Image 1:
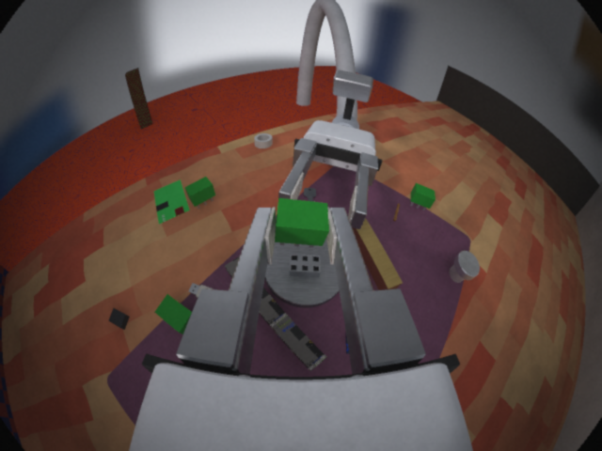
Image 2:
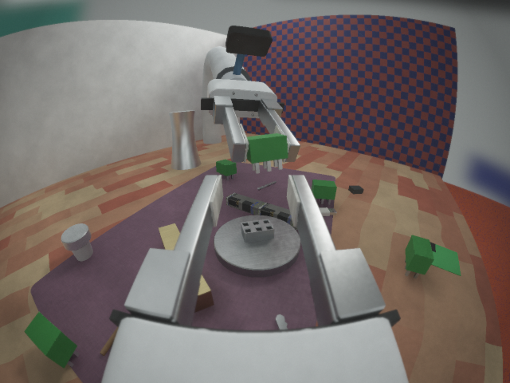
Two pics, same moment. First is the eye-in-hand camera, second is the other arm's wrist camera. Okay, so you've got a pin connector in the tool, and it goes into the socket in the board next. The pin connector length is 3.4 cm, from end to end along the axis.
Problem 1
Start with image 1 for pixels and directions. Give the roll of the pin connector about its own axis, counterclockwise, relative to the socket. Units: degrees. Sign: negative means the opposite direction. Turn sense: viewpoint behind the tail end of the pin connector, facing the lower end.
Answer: 1
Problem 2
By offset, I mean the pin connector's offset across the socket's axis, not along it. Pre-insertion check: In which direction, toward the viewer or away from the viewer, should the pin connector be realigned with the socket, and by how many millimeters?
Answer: Away from the viewer, 11.1 mm
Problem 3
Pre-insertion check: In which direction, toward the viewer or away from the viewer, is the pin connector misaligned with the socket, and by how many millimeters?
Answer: Toward the viewer, 11.1 mm
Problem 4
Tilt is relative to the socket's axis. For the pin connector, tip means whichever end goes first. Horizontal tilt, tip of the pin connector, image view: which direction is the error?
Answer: Left
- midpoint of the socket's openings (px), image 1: (305, 262)
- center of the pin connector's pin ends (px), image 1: (296, 238)
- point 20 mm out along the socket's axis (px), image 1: (306, 253)
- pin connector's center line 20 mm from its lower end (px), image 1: (300, 224)
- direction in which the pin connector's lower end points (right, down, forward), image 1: [-0.15, 0.55, 0.82]
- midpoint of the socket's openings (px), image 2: (257, 225)
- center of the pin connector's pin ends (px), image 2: (267, 169)
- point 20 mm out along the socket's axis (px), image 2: (257, 210)
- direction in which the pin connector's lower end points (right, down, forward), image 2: [0.10, 0.92, 0.38]
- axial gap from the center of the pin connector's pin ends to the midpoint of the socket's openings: 60.9 mm
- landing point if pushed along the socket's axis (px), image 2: (265, 219)
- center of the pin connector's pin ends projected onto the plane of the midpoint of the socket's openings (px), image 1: (294, 270)
